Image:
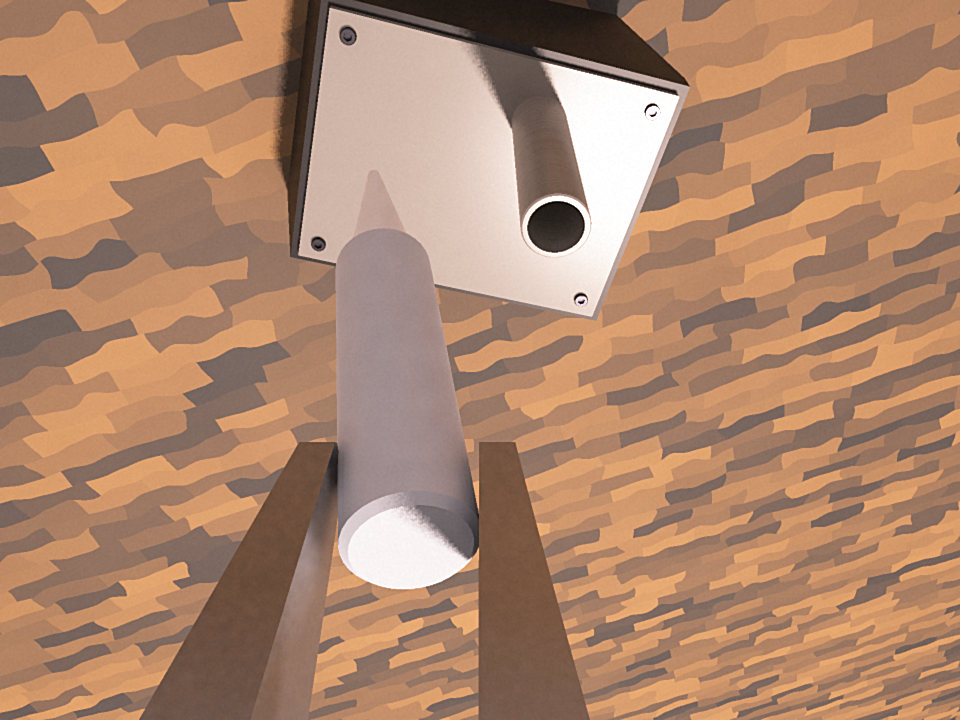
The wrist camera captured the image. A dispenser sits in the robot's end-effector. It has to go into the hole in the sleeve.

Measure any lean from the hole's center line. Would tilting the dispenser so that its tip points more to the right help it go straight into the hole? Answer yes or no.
yes
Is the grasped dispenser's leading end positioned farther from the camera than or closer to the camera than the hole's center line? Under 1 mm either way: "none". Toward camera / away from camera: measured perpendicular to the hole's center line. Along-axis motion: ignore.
Closer
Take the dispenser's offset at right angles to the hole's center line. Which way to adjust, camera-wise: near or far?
Far.
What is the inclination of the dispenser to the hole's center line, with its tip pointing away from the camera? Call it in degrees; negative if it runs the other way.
0
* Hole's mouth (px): x=556, y=227
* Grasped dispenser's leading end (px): x=373, y=175
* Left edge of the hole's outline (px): x=527, y=226
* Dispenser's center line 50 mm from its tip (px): x=388, y=314
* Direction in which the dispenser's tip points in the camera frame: [-0.15, -0.60, 0.79]
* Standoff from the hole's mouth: 0.27 cm
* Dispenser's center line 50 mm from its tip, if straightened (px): x=338, y=315
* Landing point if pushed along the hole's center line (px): x=375, y=169
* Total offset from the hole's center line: 3.93 cm
